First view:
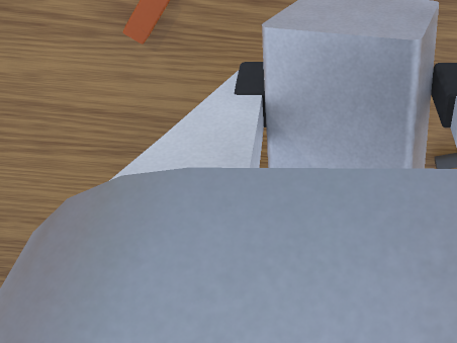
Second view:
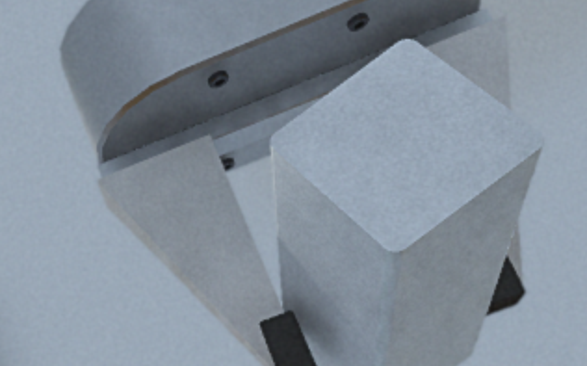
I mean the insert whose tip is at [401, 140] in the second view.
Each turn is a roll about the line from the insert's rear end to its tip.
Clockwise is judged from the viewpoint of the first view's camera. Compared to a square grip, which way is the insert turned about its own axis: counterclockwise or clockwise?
clockwise
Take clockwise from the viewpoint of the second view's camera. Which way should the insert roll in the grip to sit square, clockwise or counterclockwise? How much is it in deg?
18° clockwise
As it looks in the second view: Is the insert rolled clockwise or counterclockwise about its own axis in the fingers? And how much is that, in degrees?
18° counterclockwise
